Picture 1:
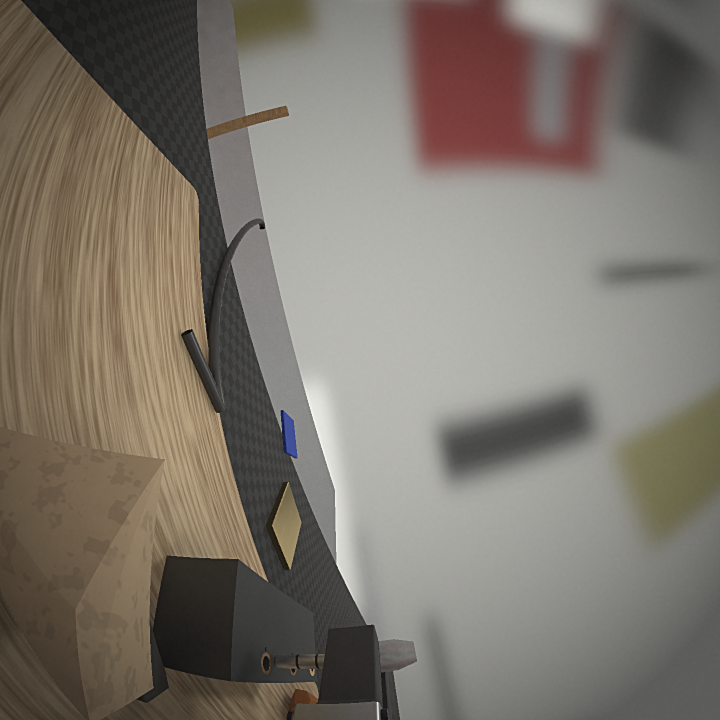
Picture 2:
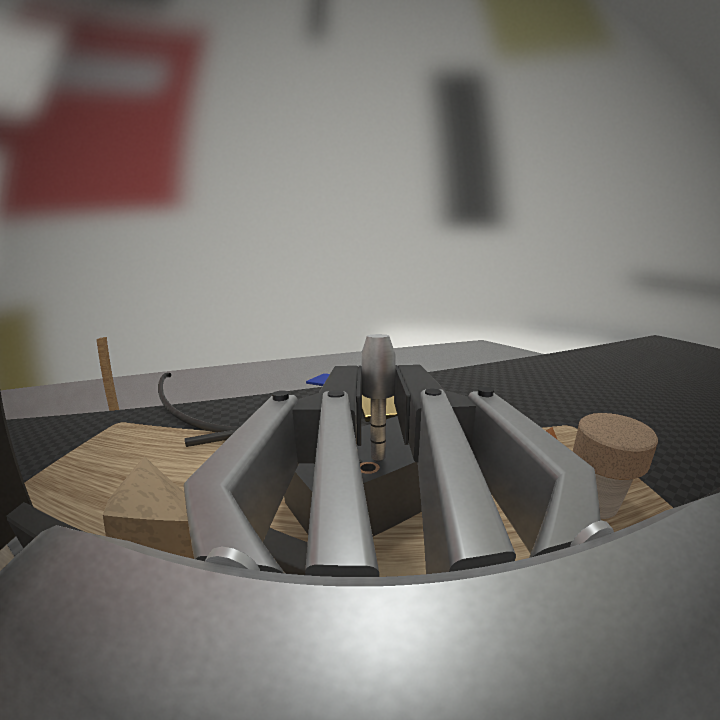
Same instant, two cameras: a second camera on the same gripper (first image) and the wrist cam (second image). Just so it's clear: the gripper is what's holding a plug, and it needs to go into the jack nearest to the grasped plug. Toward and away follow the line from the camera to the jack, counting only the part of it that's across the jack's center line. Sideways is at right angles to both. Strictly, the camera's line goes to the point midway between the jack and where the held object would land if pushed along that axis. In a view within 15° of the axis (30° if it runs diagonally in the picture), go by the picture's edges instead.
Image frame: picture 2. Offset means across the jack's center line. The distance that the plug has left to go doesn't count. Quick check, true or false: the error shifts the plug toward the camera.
False
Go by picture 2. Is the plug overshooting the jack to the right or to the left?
right
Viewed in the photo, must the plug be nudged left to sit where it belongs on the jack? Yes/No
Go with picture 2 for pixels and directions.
Yes
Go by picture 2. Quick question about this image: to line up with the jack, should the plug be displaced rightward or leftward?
It should be displaced leftward.
